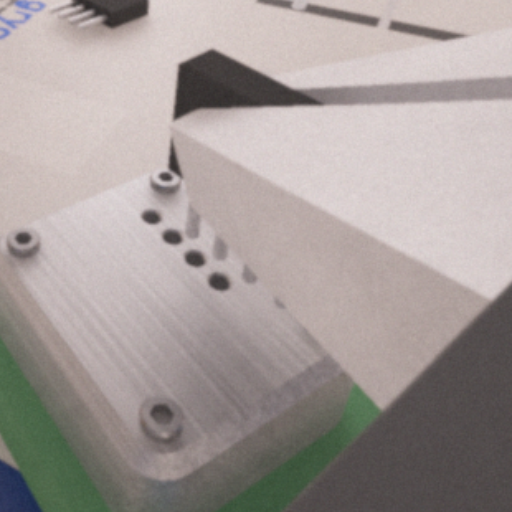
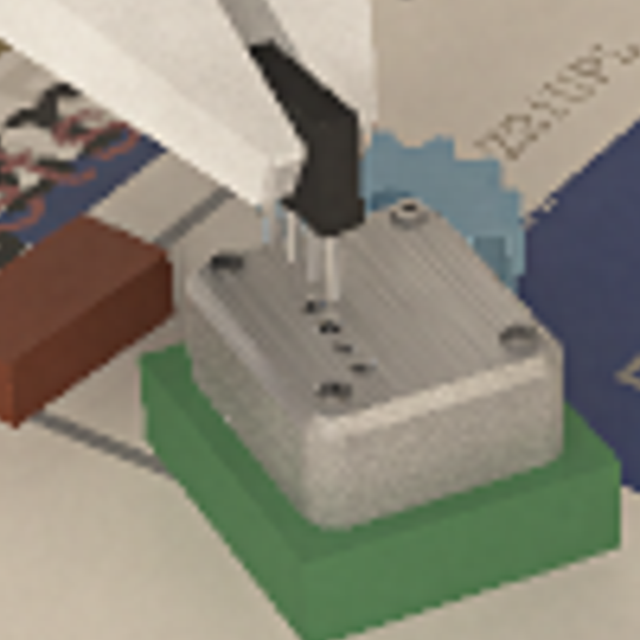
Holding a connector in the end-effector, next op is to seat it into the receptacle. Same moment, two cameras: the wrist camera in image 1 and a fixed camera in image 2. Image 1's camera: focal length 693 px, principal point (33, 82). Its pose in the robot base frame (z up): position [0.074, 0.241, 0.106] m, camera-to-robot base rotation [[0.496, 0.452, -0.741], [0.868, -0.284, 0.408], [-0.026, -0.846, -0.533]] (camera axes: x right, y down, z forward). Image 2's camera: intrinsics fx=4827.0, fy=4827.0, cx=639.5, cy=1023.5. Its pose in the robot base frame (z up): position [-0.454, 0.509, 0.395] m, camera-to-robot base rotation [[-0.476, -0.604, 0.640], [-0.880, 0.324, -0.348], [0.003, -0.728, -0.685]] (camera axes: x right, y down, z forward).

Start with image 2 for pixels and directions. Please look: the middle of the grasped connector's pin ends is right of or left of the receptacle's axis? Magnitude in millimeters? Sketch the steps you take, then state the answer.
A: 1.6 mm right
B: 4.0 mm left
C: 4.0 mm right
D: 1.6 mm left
Tip at (303, 267), receptacle at (337, 335)
Gap along the axis ≈ 4.8 mm
Pushed straight in, it lands at (305, 298)
Its miss has a component of 30.4 px left
Scale that way ≈ 7.67 px/mm
Offset = 30.4 / 7.67 = 4.0 mm
=> B

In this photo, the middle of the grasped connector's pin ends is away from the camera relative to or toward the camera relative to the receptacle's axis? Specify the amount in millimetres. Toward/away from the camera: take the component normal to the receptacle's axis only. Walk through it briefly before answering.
Image 2: tip at (303, 267), receptacle at (337, 335)
Image 1: tip at (234, 266), receptacle at (183, 247)
Let g be the gap along the axis, d the offset away from image 2's camera, and s the offset to the right in image 2
s ≈ -4.0 mm
In image 2 it looks 8.9 mm out along the axis: 0.82 g + 0.57 d = 8.9
In image 1 it looks -1.3 mm out along the axis: 0.71 g - 0.66 d - 0.26 s = -1.3
Solving: g = 4.8 mm, d = 8.7 mm
=> Away, 8.7 mm

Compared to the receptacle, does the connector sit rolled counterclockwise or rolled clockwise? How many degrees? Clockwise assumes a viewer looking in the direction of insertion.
Counterclockwise, 6°
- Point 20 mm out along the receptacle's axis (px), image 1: (197, 139)
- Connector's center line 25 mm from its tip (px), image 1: (262, 113)
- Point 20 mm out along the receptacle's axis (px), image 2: (331, 205)
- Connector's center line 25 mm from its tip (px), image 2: (295, 103)
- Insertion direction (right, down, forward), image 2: [0.00, 0.73, 0.69]
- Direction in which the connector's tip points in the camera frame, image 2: [0.00, 0.73, 0.69]
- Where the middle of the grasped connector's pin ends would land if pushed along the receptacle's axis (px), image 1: (230, 290)
